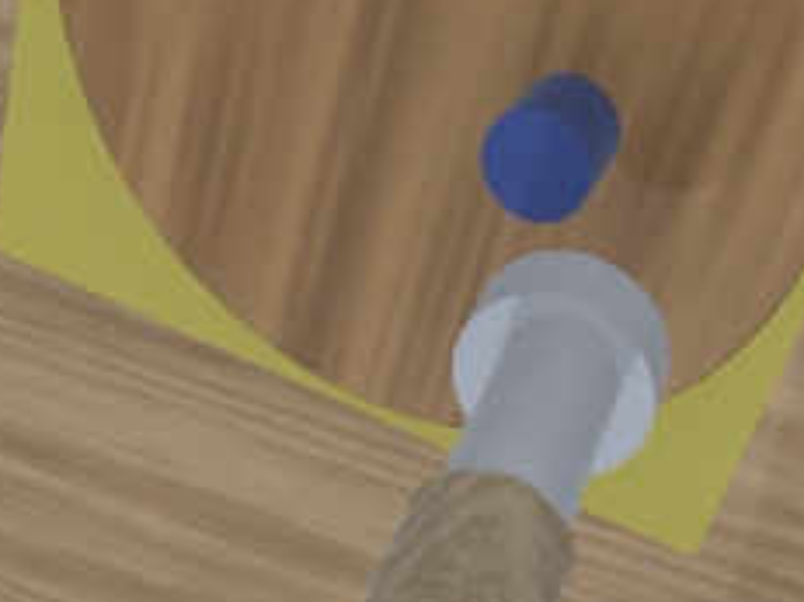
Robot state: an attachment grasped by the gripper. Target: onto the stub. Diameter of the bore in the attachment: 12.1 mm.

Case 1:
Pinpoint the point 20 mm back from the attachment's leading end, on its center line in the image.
[530, 446]
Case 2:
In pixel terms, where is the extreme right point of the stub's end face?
[590, 167]
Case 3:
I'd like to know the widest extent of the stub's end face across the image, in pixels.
121
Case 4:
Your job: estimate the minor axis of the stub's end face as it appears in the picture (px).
103
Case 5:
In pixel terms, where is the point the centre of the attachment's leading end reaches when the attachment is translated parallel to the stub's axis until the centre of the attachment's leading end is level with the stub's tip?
[592, 310]
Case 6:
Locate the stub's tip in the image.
[536, 166]
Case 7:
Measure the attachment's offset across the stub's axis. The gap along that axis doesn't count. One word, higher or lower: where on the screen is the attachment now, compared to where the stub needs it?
lower
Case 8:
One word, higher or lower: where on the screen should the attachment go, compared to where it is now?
higher
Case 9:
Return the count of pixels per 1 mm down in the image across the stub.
10.1
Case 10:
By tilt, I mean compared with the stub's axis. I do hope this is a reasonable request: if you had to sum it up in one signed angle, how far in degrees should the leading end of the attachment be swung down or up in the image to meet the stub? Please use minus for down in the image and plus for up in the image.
-8°
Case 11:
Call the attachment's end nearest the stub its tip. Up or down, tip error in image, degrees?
Up 8°
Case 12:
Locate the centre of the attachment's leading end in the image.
[573, 342]
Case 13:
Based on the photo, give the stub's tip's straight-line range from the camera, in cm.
16.9 cm
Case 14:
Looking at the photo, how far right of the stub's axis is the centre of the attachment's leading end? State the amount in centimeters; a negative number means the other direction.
0.45
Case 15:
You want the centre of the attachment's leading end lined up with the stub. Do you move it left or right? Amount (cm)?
0.45 cm left
